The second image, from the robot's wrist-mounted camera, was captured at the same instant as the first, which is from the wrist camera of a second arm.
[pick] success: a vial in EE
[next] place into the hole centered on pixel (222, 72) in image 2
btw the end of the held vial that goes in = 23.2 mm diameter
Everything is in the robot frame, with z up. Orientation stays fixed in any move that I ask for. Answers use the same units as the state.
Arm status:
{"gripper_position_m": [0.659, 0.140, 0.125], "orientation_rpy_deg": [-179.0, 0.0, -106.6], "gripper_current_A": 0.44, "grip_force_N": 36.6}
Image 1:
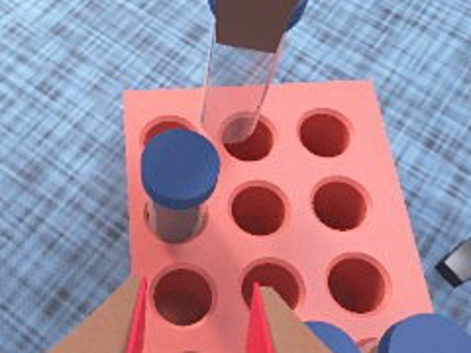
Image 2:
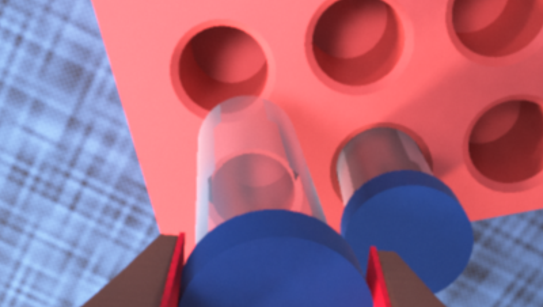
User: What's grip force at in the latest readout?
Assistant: 36.6 N
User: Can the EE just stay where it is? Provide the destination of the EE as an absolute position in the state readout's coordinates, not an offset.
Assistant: [0.659, 0.140, 0.125]
